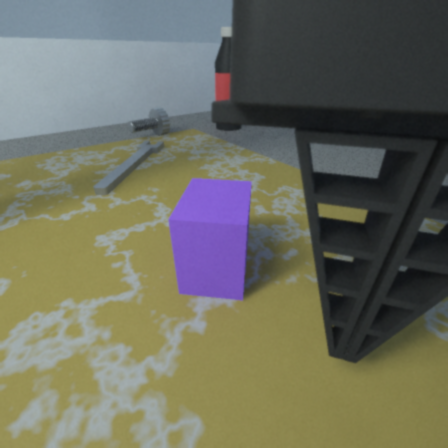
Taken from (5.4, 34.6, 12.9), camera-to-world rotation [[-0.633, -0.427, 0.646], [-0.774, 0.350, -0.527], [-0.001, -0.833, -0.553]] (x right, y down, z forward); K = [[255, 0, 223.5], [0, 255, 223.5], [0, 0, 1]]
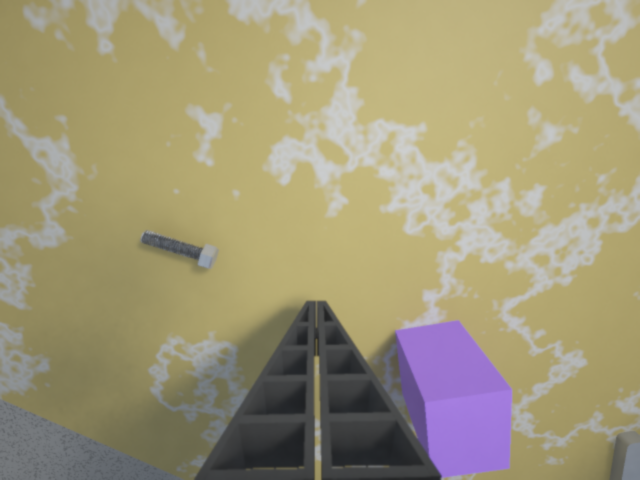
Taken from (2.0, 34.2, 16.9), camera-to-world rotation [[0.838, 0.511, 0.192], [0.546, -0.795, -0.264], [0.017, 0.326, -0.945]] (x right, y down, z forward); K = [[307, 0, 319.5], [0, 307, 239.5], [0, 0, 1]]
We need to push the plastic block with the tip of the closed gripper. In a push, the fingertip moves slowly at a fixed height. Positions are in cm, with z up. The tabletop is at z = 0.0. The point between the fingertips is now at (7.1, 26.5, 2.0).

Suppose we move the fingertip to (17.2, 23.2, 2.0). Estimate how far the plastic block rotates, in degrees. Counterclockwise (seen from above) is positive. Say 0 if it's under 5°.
23
